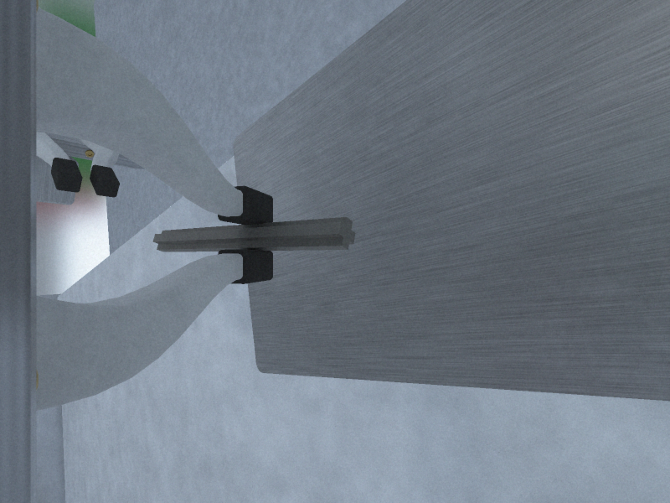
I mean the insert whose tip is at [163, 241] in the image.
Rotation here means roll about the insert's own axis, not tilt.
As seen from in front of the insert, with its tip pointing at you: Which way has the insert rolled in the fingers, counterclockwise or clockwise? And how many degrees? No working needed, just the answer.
counterclockwise, 17°
